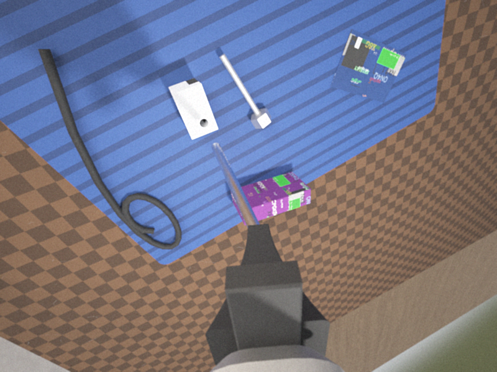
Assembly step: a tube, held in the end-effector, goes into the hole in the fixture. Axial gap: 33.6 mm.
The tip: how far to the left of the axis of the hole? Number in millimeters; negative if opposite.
-1.2
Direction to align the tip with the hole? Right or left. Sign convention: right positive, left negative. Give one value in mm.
-1.2
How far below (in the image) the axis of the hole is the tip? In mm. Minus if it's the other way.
7.9
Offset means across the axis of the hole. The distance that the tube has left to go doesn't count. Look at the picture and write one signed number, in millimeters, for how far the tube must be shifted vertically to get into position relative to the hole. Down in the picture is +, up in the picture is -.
-7.9 mm
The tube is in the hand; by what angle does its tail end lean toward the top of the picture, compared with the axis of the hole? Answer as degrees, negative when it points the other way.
-11
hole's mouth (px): (204, 123)
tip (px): (215, 146)
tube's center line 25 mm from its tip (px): (225, 166)
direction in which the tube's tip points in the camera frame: [-0.36, -0.64, 0.68]
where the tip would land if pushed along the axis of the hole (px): (206, 132)
